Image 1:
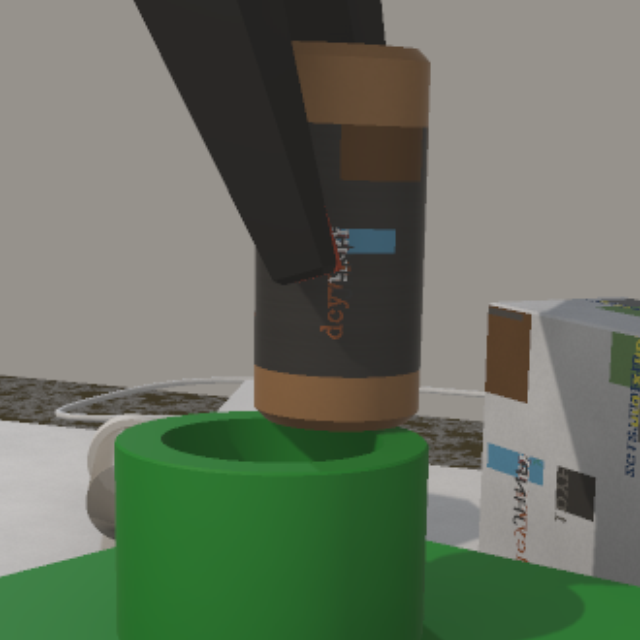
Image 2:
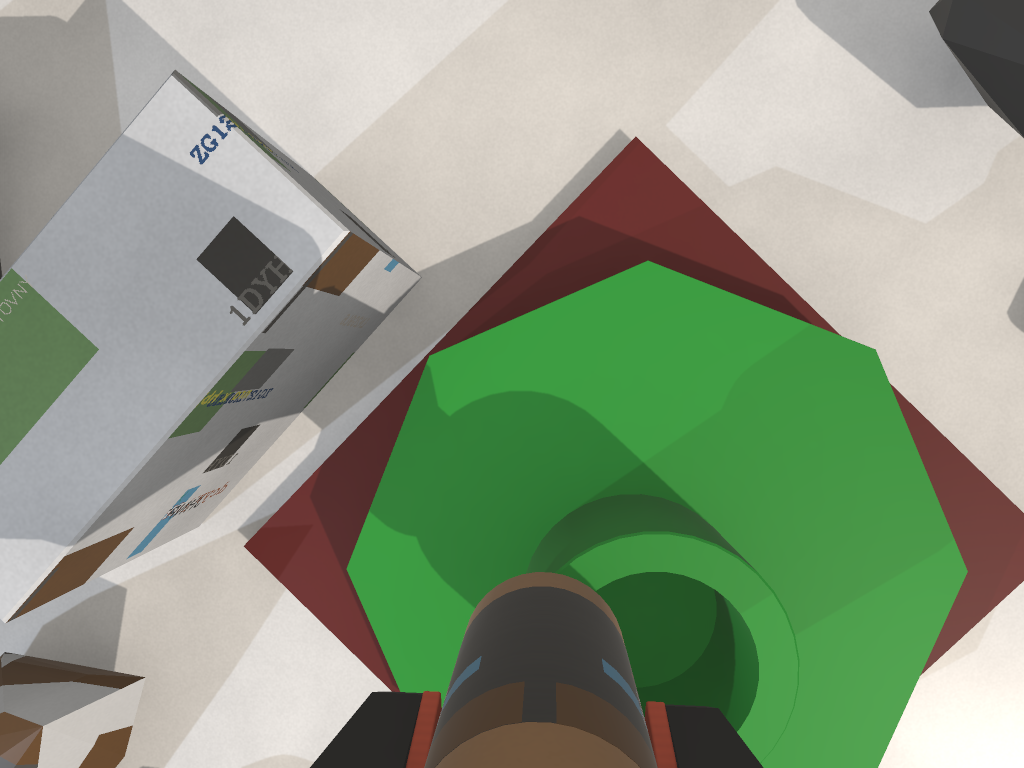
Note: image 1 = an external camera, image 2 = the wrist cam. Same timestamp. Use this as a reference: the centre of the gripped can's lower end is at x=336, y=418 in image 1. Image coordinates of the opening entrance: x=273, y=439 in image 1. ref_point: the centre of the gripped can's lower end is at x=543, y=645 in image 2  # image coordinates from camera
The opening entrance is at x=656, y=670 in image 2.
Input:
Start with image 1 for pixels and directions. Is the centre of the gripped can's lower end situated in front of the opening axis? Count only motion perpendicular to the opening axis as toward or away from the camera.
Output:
No
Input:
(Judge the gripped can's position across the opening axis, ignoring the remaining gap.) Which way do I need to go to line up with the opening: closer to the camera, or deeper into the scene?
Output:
Closer to the camera.
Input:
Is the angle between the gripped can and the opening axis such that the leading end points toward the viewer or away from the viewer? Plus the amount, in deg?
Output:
Toward, 0.5°
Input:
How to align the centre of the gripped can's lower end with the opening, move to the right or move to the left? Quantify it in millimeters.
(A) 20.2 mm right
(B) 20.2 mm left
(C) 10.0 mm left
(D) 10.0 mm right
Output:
C
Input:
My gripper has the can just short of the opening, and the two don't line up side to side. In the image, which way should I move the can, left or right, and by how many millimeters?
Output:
Left, 10.0 mm
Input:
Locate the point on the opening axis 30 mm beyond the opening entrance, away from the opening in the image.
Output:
x=276, y=247
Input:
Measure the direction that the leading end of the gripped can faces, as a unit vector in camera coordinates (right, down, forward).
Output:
[-0.05, 0.97, 0.23]
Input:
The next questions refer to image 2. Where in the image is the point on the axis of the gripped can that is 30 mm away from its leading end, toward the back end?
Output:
x=541, y=746
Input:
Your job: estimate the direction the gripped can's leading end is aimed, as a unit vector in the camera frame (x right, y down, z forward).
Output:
[0.06, -0.05, 1.00]
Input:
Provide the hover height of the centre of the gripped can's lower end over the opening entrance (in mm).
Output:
0.3 mm
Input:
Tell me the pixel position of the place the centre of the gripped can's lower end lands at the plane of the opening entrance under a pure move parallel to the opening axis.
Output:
x=543, y=645
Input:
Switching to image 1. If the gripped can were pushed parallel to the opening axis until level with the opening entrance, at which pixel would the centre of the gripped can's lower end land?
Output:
x=336, y=419
